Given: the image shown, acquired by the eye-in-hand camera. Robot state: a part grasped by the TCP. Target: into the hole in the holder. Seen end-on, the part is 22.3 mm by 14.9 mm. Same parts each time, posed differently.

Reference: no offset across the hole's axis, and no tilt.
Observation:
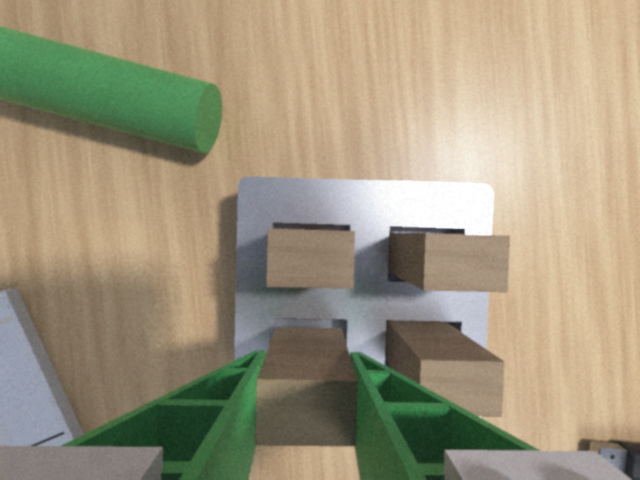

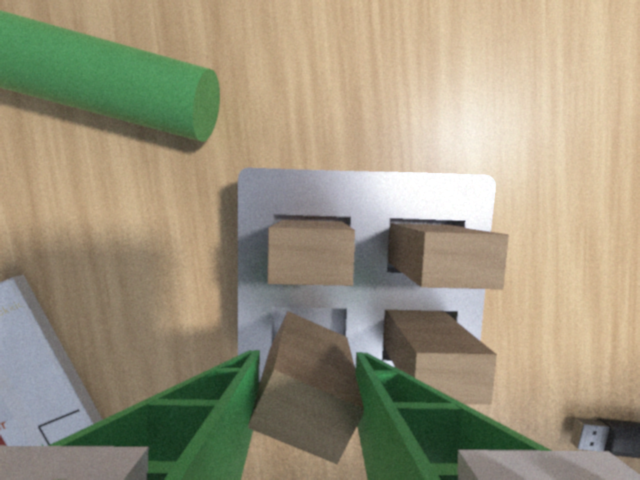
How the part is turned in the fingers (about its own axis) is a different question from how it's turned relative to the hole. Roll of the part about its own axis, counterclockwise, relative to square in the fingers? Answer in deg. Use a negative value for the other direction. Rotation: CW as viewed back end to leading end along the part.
-23

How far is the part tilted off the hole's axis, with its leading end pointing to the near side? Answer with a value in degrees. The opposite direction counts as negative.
0

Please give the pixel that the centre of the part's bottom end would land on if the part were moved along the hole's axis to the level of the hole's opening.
[308, 334]

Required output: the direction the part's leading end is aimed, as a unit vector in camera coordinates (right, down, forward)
[-0.02, -0.12, 0.99]

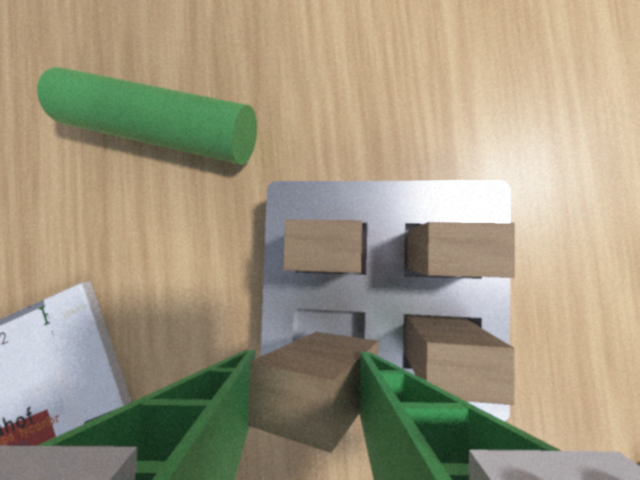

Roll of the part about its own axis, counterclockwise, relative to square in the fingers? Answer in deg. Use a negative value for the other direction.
-1

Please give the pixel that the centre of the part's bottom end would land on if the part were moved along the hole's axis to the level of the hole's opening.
[346, 348]

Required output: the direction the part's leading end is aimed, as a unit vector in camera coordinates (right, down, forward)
[0.43, 0.07, 0.90]

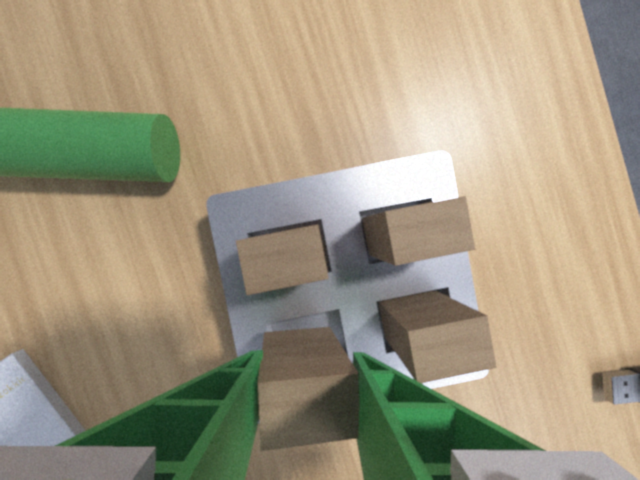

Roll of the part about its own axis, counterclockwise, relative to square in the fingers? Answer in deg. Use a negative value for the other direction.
4

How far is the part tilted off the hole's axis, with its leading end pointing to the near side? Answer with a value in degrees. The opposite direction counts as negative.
-2

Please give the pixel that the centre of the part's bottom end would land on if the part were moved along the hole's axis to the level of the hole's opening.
[298, 344]

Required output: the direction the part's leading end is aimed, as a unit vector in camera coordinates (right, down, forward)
[-0.14, 0.00, 0.99]

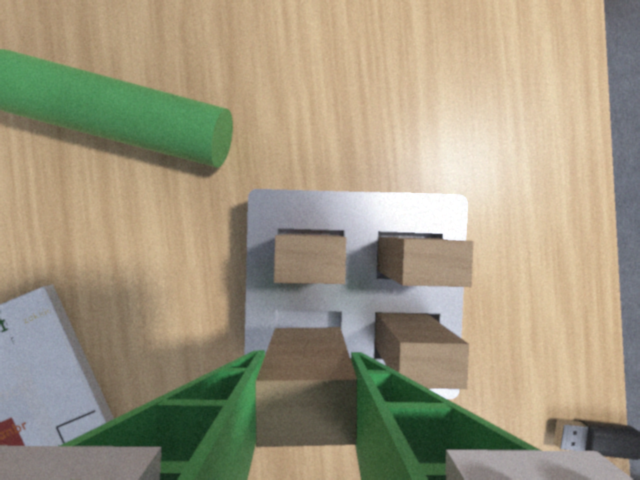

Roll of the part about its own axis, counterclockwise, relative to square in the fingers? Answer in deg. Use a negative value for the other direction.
2

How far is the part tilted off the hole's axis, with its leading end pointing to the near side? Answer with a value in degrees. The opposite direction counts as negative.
0

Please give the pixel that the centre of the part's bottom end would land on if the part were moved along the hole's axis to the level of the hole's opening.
[308, 329]

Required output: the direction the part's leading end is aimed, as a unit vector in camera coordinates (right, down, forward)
[-0.03, -0.03, 1.00]

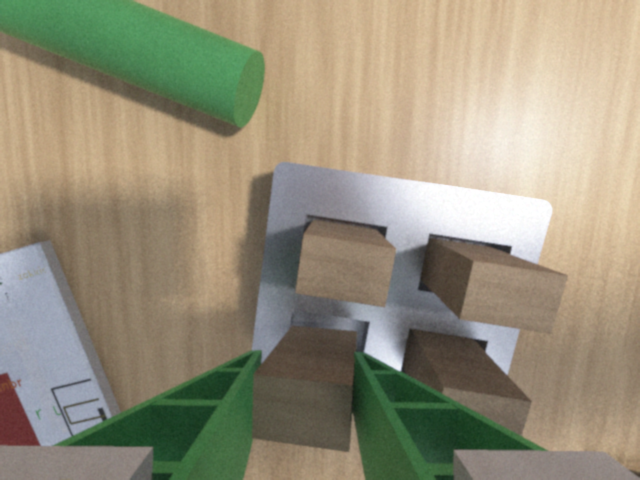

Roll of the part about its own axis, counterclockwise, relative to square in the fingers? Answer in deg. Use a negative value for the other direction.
-1

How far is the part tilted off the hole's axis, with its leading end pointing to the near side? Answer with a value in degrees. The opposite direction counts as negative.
-7

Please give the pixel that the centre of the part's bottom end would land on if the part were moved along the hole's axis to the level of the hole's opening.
[323, 345]

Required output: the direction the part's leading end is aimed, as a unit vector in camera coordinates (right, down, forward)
[0.14, -0.02, 0.99]

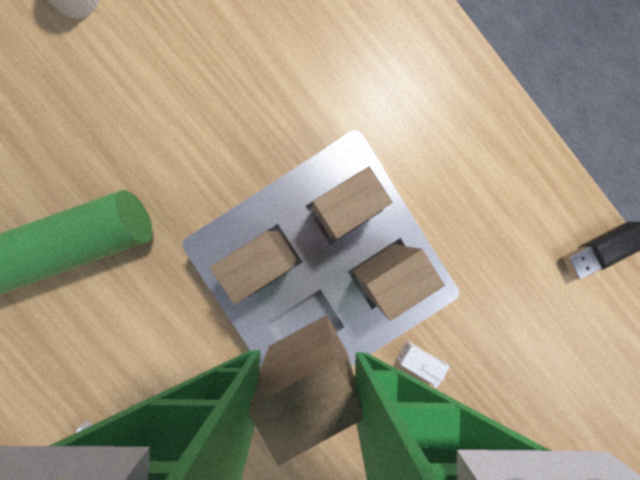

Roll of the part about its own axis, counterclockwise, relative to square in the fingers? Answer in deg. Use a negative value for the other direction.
30

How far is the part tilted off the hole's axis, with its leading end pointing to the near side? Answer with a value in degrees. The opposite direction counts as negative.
0

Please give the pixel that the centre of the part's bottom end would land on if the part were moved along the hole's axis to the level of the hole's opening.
[308, 325]

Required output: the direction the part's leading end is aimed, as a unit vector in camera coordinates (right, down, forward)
[-0.03, -0.03, 1.00]

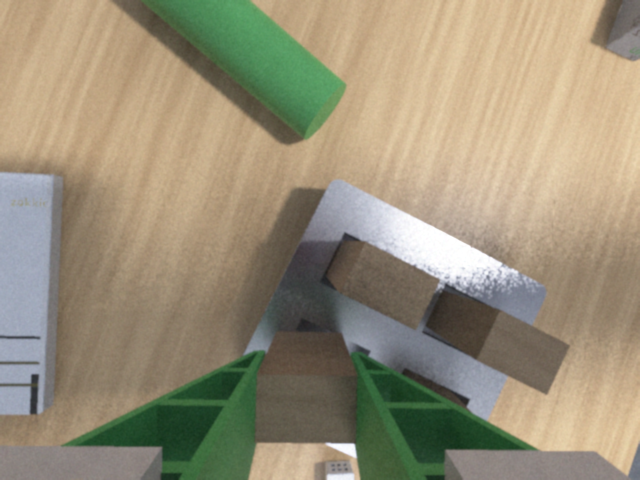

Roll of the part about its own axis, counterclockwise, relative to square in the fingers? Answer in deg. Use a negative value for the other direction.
0

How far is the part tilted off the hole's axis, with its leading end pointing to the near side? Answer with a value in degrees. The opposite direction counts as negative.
-3

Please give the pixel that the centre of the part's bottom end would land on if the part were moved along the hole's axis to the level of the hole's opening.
[308, 352]

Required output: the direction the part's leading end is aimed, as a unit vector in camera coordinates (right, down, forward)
[-0.02, 0.04, 1.00]
